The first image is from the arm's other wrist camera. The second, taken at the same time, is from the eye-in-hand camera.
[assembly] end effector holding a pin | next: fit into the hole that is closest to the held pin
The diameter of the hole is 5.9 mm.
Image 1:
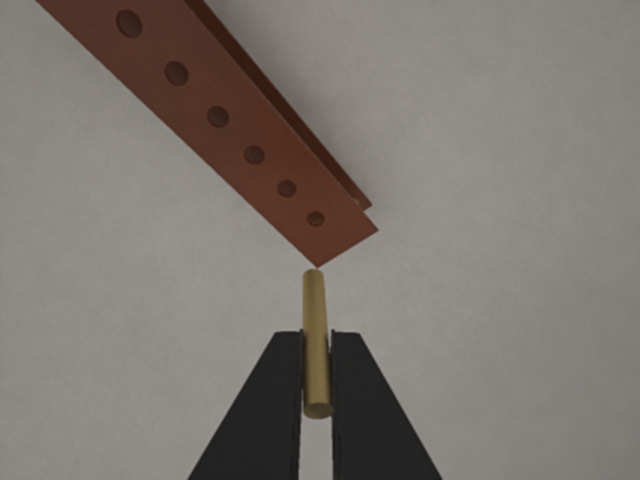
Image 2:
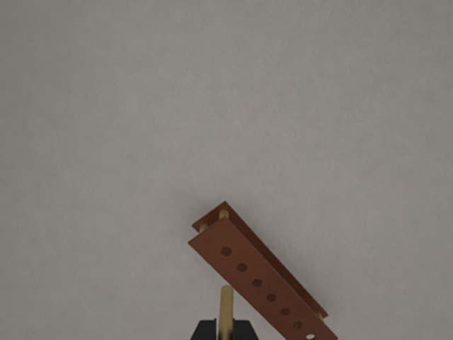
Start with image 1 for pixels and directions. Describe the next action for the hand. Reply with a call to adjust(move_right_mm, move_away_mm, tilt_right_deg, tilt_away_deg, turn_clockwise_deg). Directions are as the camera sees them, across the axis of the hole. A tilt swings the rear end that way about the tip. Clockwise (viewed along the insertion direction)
adjust(0.6, -0.7, -2, 1, 0)
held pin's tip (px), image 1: [313, 276]
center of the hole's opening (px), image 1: [315, 219]
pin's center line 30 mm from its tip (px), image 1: [317, 380]
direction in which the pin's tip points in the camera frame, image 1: [-0.04, -0.56, 0.83]
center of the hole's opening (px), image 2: [226, 251]
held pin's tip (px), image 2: [227, 289]
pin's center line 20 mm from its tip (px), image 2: [225, 333]
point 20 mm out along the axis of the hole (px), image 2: [226, 279]
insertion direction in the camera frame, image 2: [0.01, -0.34, 0.94]
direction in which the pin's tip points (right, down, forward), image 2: [0.04, -0.35, 0.94]
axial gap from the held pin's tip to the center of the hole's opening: 2.67 cm
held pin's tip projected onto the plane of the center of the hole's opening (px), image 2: [227, 250]
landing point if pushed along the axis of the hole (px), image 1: [313, 220]

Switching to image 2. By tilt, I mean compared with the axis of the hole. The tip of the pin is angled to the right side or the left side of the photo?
It is angled to the right side.

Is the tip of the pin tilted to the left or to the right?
The tip is tilted to the right.
